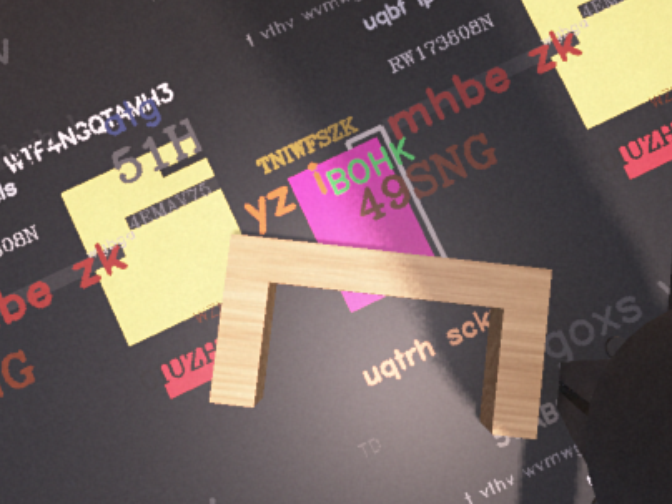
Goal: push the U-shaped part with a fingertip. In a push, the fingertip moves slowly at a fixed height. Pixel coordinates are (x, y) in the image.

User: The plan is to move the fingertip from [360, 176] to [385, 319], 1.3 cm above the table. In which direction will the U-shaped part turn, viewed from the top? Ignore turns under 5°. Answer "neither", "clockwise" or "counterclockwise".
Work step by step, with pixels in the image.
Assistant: In the image, it goes mostly down.
The center of mass is at [383, 309].
The push's line passes through the center of mass.
Pushing down, through the center of mass, slides it with almost no turn.
Answer: neither
